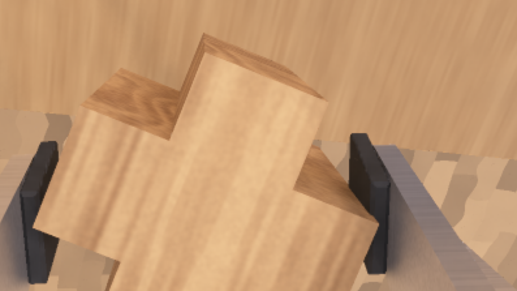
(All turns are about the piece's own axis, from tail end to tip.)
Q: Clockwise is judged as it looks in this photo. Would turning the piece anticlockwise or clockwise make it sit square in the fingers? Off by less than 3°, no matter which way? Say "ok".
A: Anticlockwise
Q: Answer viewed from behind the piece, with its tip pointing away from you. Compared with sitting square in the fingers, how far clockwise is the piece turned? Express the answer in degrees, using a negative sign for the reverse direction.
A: +23
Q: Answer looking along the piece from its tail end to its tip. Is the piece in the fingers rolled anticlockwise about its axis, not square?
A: No
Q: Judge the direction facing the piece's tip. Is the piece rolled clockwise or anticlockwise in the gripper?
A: Anticlockwise
